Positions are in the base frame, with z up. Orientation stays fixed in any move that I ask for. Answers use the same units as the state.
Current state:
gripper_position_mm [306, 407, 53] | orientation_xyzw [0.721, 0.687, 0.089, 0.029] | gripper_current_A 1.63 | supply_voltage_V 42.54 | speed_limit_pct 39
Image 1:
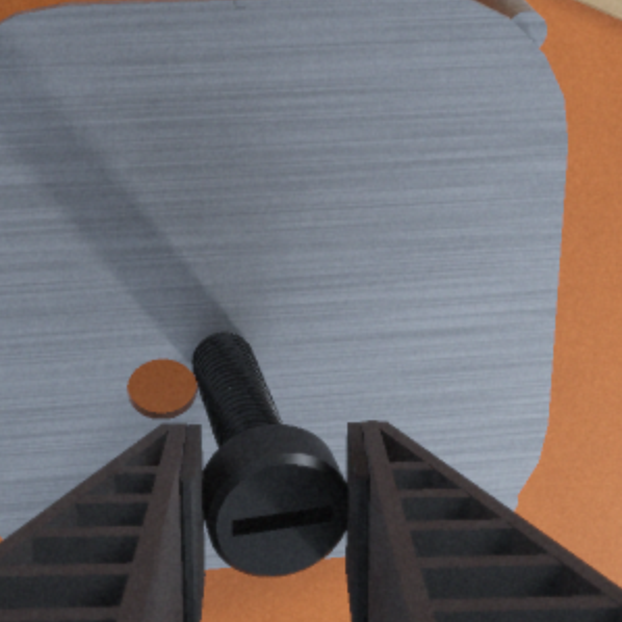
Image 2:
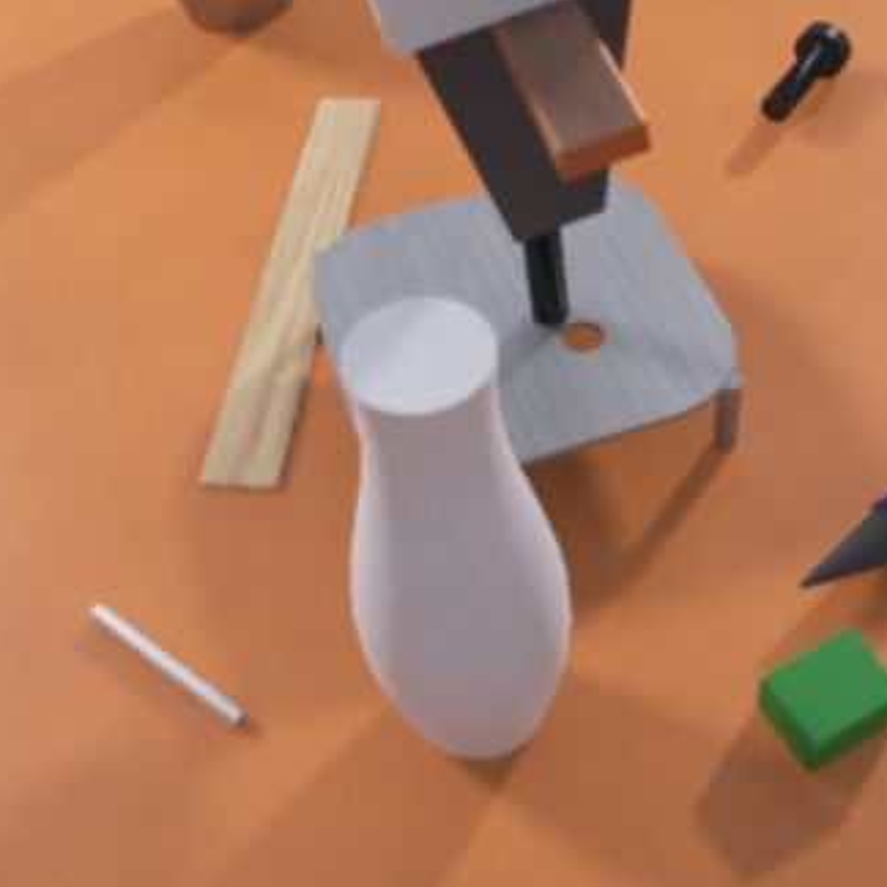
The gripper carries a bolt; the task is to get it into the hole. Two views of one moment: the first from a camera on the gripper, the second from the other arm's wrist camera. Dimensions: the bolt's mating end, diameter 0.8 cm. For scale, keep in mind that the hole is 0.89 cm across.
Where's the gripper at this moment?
[306, 407, 53]
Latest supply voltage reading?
42.54 V
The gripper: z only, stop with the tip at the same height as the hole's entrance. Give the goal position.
[306, 407, 52]
